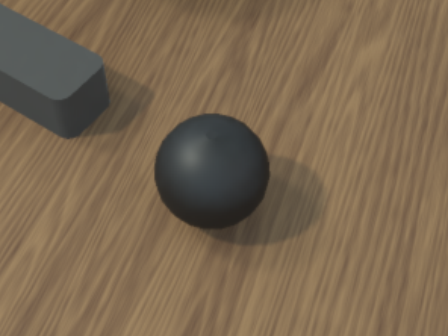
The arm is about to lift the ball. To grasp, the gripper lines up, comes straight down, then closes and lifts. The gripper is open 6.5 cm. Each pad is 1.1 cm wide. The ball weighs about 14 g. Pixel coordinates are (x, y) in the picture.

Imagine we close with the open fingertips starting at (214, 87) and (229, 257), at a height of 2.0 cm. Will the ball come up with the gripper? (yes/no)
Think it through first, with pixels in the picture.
Way in: clear.
The fingers overlap it by 1.5 cm from their tips.
Width at the pads: 3.4 cm
Once gripped, the pads press on it about 10° from head-on.
Weight: about 14 g
Center of mass: (212, 171), 0.3 cm horizontally from the middle of where it's gripped
The pads can hold that.
Answer: yes
